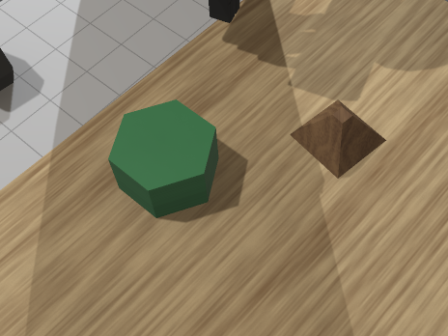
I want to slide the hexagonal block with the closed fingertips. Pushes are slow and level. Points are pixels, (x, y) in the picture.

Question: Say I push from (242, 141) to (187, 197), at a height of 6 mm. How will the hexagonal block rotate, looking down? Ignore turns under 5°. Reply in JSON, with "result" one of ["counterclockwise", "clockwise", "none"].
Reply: {"result": "clockwise"}
